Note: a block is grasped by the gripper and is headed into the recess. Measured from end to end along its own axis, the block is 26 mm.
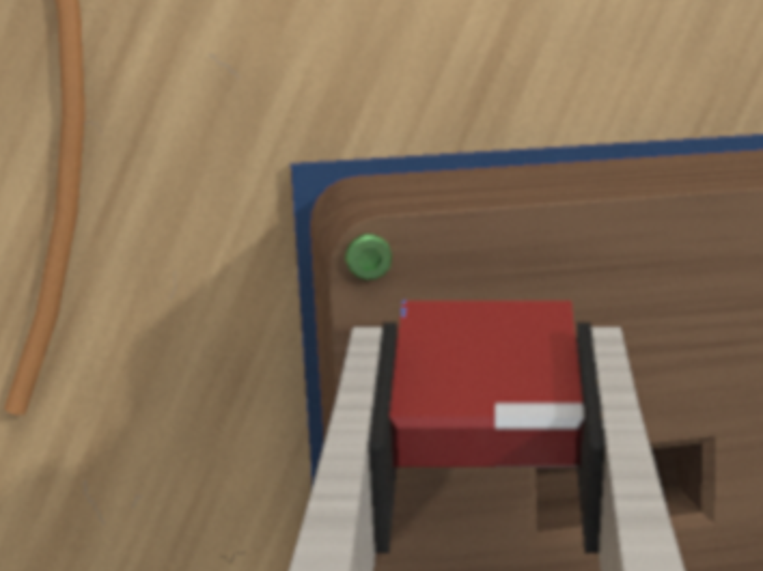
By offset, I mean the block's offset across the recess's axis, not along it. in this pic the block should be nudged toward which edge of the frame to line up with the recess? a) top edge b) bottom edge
b
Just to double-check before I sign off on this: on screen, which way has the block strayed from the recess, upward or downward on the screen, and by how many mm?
Upward, 30 mm
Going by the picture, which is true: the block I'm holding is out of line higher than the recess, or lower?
higher
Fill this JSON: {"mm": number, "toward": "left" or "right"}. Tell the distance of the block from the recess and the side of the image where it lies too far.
{"mm": 23, "toward": "left"}
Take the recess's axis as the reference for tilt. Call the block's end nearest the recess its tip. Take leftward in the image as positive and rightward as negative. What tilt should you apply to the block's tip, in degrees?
11°
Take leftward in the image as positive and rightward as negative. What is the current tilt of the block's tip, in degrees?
-11°
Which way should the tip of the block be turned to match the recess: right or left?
Left
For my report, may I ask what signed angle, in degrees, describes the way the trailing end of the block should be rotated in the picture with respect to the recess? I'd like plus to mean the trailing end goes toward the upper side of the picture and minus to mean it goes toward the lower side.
+18°
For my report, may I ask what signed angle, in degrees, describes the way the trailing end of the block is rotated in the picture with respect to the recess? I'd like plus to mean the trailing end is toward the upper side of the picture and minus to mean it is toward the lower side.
-18°
